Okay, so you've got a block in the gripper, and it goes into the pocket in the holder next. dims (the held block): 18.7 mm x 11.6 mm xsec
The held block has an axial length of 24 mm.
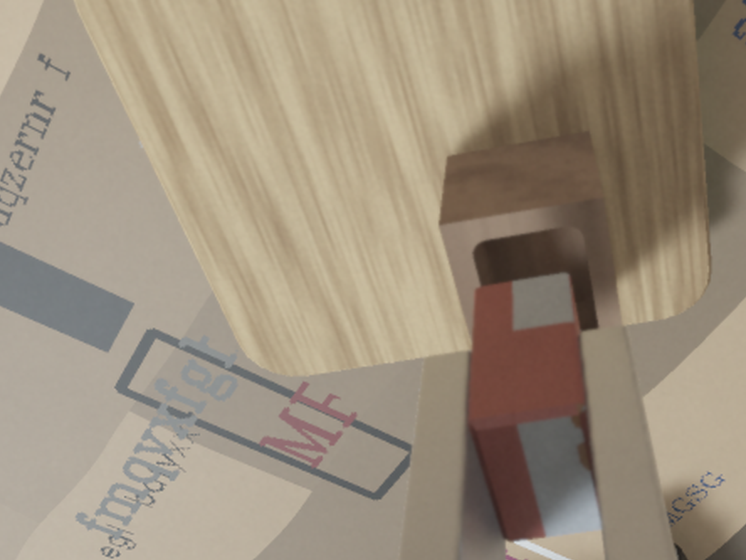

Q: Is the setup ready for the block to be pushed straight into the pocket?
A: Yes. It's lined up and straight, so push it straight in.
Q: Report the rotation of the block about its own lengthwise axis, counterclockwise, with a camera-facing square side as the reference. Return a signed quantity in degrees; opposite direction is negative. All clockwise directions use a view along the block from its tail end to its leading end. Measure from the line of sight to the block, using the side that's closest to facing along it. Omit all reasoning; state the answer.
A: 8
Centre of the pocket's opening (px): (539, 300)
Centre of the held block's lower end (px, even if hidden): (534, 336)
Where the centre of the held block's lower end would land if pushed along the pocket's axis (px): (532, 298)
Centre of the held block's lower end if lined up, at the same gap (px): (541, 338)
